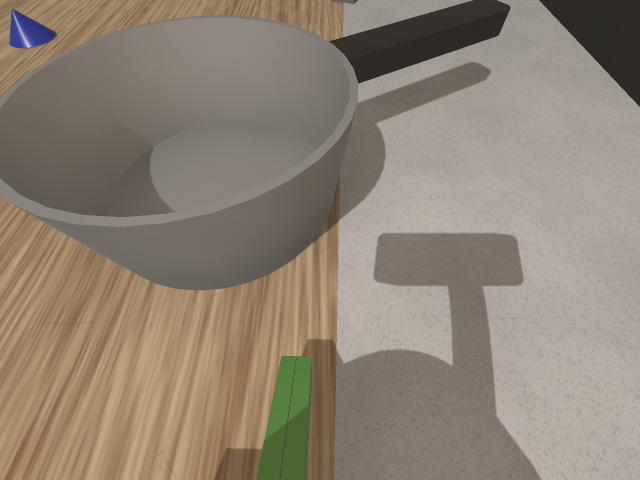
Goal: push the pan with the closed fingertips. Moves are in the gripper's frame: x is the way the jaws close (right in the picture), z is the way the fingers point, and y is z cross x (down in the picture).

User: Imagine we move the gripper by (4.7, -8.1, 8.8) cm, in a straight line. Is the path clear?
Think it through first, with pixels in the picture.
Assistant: Path of the gripper's tip: (297, 368) to (393, 135)
Height above the table: 1.3 cm to 2.6 cm
Nothing is in the way.
Answer: Yes

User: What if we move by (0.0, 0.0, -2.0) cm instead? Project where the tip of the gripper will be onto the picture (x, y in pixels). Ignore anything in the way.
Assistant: (291, 415)

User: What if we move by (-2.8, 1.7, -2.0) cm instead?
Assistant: (205, 455)
